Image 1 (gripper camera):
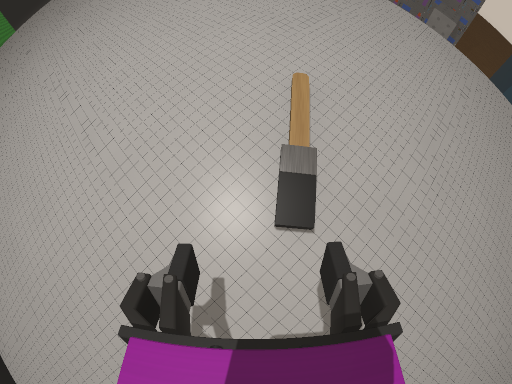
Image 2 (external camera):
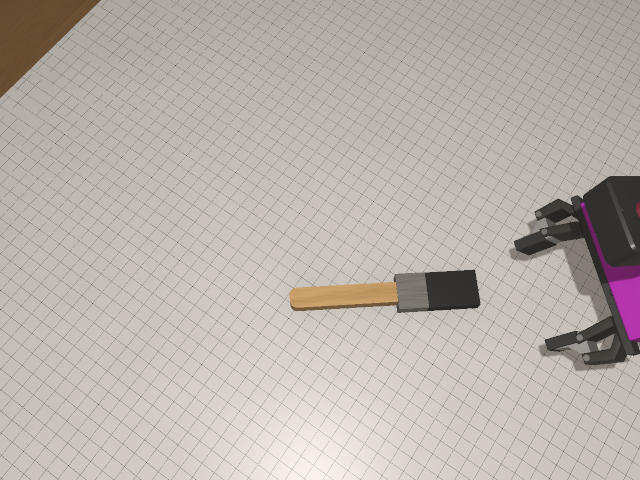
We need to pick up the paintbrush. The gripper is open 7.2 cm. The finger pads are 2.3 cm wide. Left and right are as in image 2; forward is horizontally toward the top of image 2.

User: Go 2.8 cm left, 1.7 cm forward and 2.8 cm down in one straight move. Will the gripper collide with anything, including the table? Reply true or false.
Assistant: false
